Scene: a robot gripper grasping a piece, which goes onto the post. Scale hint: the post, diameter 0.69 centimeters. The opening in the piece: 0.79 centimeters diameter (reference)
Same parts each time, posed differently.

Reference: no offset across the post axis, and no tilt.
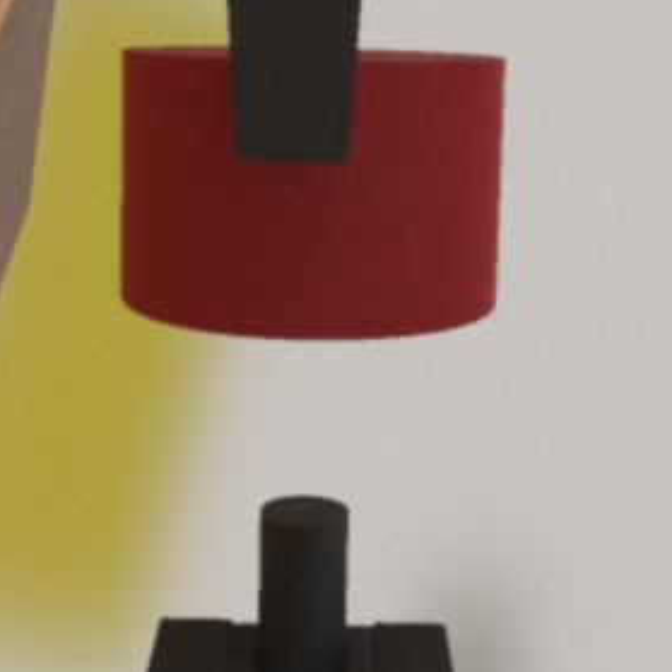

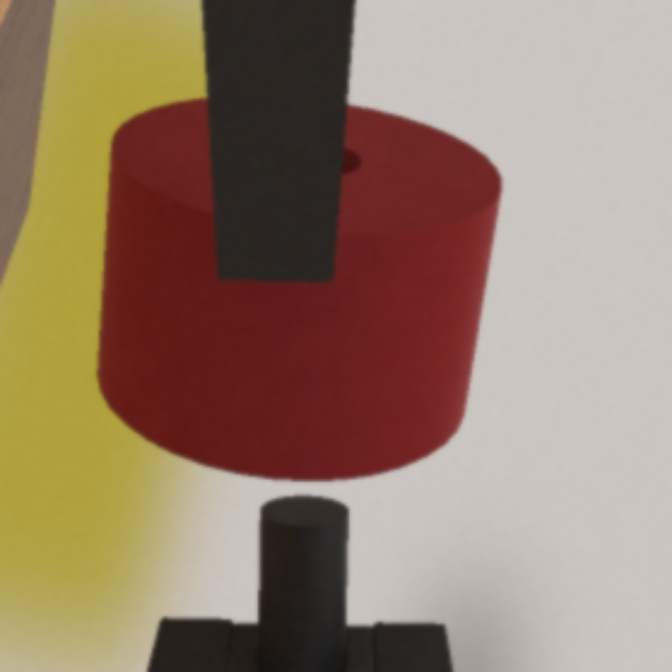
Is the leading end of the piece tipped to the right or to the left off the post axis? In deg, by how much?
left, 5°
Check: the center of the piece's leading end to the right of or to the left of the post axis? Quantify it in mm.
left, 1.9 mm
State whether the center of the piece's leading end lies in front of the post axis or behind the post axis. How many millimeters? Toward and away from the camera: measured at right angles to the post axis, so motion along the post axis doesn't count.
behind, 0.6 mm
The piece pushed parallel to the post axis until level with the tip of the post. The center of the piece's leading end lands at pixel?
(280, 507)
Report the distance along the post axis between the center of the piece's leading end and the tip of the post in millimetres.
9.9 mm

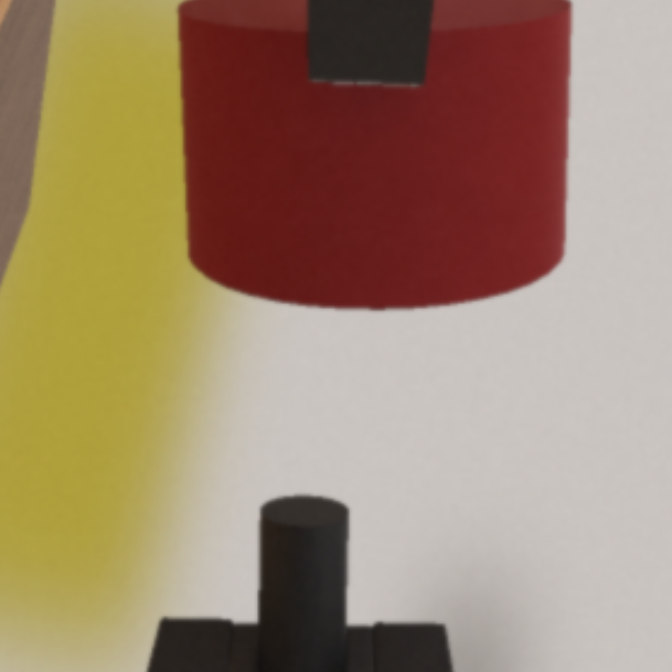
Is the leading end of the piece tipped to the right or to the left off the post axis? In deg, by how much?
right, 2°
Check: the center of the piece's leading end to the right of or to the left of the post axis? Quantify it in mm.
right, 5.0 mm
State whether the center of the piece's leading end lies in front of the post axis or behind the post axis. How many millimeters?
behind, 0.1 mm
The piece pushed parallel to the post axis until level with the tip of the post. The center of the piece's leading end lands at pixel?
(368, 511)
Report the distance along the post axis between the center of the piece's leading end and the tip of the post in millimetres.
20.6 mm

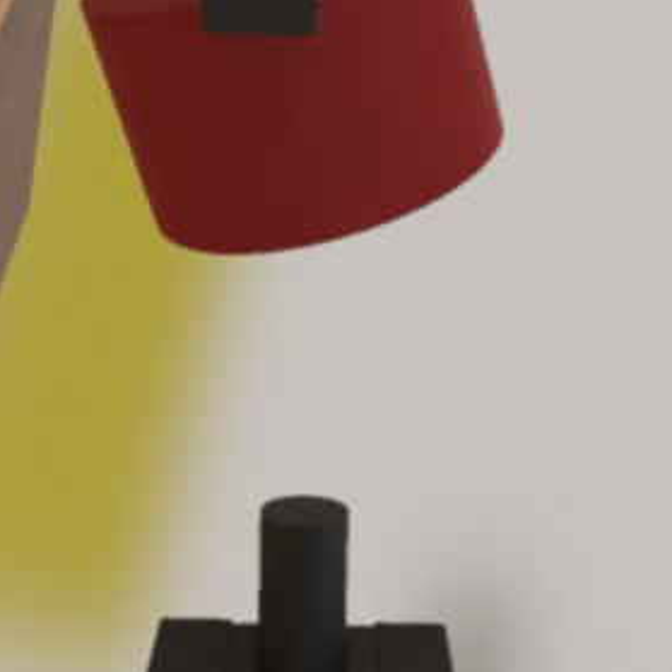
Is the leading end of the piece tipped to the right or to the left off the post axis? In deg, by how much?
right, 17°
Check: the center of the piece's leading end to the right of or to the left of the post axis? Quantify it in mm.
right, 1.3 mm
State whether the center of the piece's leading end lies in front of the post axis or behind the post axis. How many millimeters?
behind, 5.5 mm
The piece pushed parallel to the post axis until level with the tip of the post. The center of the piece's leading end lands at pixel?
(321, 487)
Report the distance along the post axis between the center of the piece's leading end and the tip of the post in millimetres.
25.8 mm

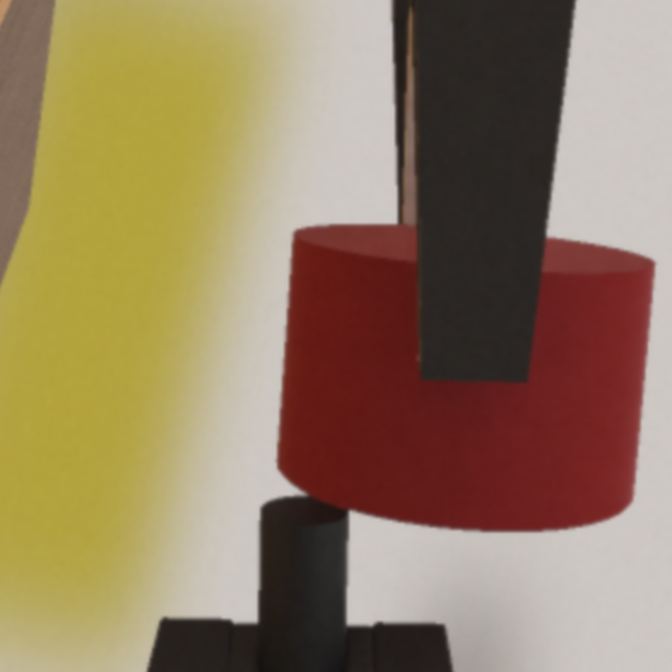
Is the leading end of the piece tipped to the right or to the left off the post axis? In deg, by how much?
left, 3°
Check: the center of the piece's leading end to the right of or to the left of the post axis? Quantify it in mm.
right, 11.6 mm
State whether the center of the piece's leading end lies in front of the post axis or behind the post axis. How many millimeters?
behind, 3.8 mm
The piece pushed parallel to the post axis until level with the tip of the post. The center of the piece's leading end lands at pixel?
(452, 499)
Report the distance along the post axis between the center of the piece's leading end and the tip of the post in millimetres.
1.8 mm

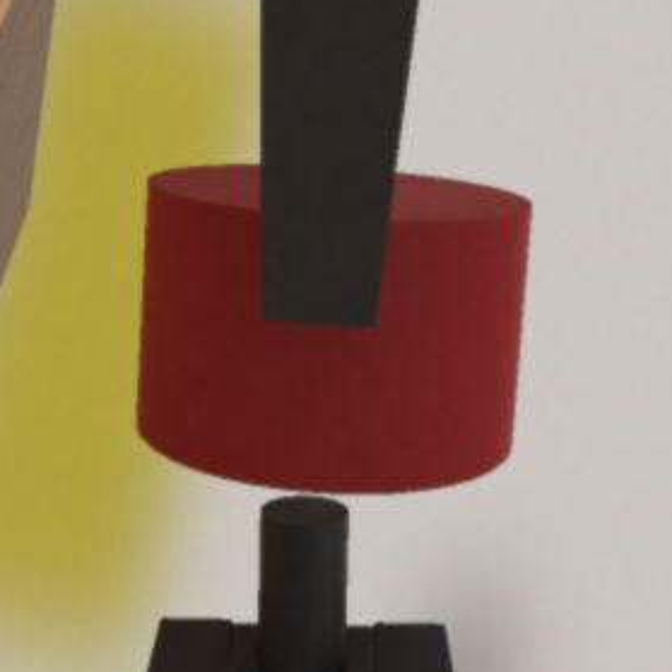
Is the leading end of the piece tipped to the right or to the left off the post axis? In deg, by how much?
left, 2°
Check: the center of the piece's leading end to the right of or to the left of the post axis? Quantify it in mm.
right, 1.4 mm
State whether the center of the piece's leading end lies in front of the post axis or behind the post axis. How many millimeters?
in front, 1.9 mm
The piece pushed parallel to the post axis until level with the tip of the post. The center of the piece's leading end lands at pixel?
(322, 518)
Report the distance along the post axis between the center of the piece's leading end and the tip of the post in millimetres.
6.8 mm

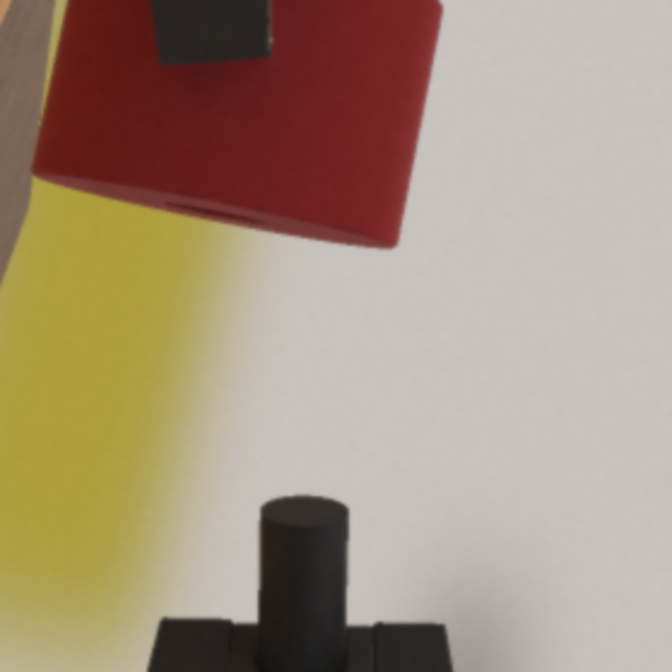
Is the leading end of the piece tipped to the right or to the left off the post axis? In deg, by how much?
left, 10°
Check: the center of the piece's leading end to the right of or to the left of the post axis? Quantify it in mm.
left, 7.2 mm
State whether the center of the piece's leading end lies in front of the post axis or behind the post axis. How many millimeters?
behind, 1.8 mm
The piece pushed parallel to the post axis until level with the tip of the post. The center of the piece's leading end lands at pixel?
(211, 501)
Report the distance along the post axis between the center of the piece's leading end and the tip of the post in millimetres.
22.9 mm

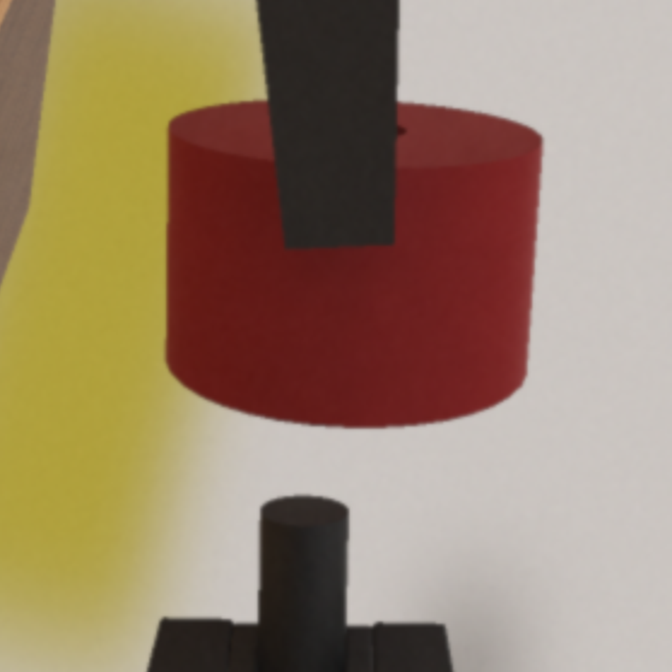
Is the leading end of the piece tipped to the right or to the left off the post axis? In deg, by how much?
left, 1°
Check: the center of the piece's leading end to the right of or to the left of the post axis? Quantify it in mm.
right, 3.0 mm
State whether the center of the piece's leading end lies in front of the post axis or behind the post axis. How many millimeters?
behind, 3.3 mm
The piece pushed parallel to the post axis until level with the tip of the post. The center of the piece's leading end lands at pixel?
(342, 496)
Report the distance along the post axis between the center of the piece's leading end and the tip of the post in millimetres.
11.0 mm
